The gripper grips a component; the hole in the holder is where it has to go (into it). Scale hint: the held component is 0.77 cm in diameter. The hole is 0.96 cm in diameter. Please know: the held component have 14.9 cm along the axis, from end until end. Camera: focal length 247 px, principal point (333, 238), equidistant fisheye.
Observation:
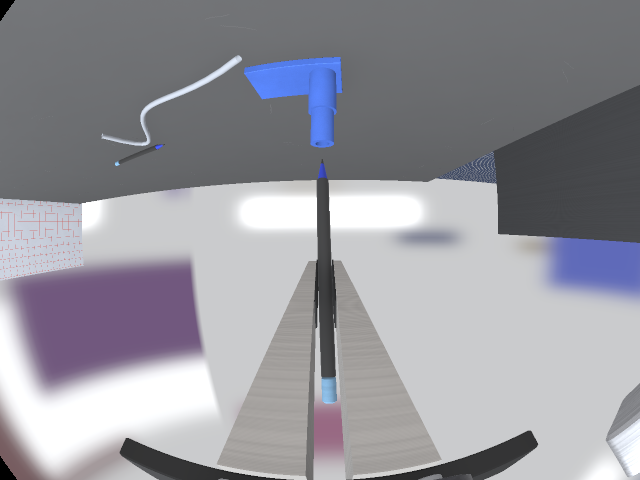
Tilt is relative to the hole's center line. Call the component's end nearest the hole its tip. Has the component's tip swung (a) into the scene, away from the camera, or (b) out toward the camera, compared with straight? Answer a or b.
a

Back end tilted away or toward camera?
toward

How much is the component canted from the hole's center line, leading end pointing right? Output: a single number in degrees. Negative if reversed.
-1

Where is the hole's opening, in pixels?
(322, 143)

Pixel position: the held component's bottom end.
(322, 159)

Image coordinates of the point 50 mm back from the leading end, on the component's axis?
(323, 226)

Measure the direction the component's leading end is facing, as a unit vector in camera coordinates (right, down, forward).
[-0.04, -0.94, 0.35]

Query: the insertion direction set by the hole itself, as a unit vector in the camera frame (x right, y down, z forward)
[-0.01, -1.00, -0.04]

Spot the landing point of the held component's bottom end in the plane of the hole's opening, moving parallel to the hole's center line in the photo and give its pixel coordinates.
(322, 143)

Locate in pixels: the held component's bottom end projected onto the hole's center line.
(322, 159)

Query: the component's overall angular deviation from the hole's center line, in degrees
23 degrees
